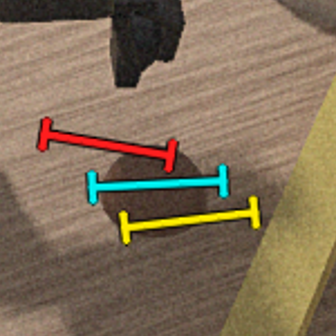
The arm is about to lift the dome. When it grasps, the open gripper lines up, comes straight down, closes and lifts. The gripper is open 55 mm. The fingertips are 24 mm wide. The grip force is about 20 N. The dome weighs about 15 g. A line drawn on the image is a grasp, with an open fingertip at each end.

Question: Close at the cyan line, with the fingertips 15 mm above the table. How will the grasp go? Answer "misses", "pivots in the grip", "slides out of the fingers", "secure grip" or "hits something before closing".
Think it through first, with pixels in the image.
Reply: Open fingertips: (92, 187) and (223, 181)
Way in: clear.
The fingers overlap it by 8 mm from their tips.
They meet a corner or a slope.
That's too steep for friction to hold.
Answer: slides out of the fingers
